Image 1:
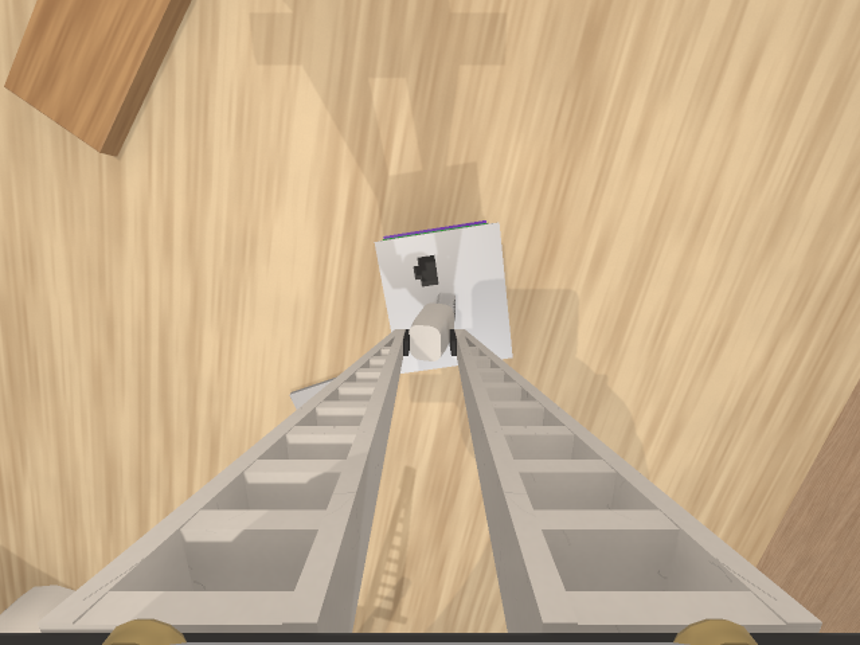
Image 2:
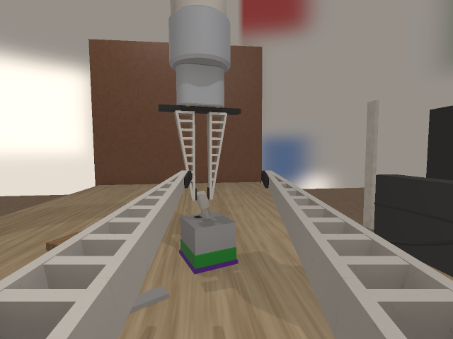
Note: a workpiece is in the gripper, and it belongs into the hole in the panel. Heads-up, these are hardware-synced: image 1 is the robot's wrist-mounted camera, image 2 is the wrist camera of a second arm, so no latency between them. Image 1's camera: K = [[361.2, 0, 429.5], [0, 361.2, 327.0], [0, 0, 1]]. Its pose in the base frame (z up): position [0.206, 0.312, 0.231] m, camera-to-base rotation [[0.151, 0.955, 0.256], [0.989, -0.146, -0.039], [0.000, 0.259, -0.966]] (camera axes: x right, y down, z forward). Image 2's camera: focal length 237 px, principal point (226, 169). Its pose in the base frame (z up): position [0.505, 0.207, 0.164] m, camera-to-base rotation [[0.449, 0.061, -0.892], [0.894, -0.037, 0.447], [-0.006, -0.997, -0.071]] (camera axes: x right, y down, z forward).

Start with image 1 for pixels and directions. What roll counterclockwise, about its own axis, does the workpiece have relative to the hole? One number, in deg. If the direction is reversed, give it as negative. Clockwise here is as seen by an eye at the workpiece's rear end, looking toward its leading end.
-9
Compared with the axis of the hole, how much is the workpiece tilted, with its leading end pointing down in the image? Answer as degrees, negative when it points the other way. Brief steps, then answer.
Leading end at (448, 305)
30 mm back along its center line: (427, 339)
If it were straight, that would be at (452, 323)
The difference has a component of 16.9 px down in the image
At about 2.84 px/mm, that's 16.9 / 2.84 = 6.0 mm
Its rear end leans asin(6.0 / 30) = 12° that way, so its leading end points up in the image
=> -12
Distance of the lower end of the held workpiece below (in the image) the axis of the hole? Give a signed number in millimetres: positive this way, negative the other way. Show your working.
Leading end at (448, 305), hole at (428, 271)
Gap along the axis ≈ 3.0 mm
Pushed straight in, it lands at (447, 304)
Its miss has a component of 33.3 px down in the image
Scale that way ≈ 2.38 px/mm
Offset = 33.3 / 2.38 = 14.0 mm
=> 14.0
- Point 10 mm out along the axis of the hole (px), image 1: (427, 273)
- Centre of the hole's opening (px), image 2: (198, 216)
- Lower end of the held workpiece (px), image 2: (207, 216)
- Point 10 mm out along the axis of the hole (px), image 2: (198, 209)
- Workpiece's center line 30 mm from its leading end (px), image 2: (201, 195)
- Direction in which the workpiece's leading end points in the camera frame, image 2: [0.21, 0.92, 0.34]
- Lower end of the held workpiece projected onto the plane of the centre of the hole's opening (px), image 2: (207, 219)
